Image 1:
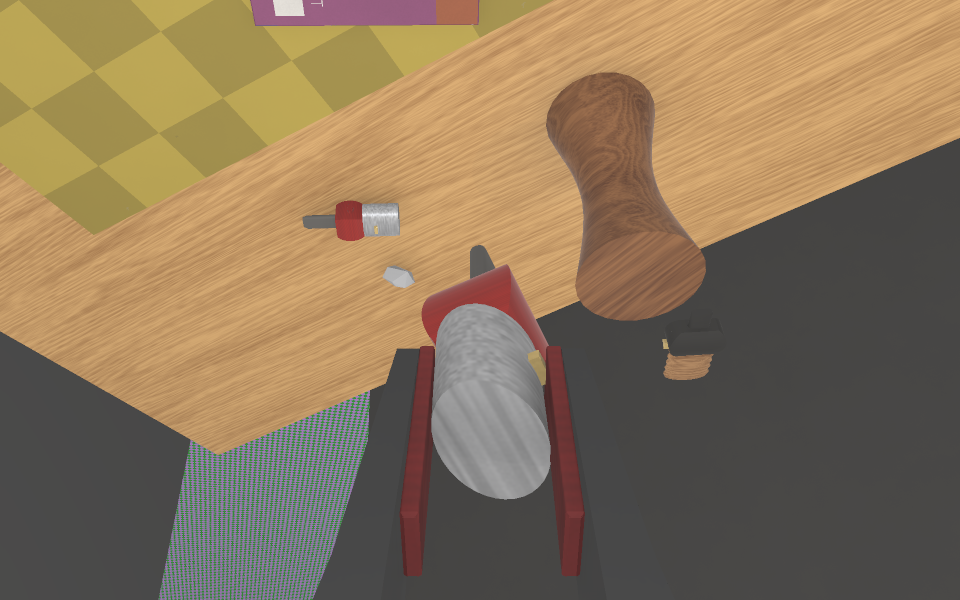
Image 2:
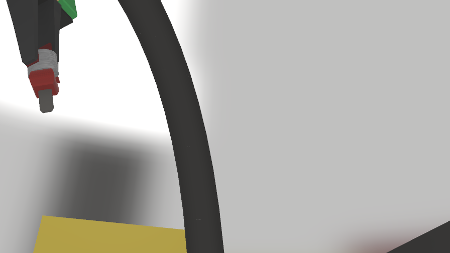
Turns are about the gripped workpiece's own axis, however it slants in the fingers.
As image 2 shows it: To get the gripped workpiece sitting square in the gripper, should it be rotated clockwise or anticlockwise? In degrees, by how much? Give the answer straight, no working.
Anticlockwise, 25°
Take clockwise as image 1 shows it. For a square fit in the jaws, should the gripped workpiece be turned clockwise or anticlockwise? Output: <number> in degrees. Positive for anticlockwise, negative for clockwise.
-25
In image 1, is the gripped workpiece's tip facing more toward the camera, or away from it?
Away
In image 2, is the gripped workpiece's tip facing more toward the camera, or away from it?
Toward
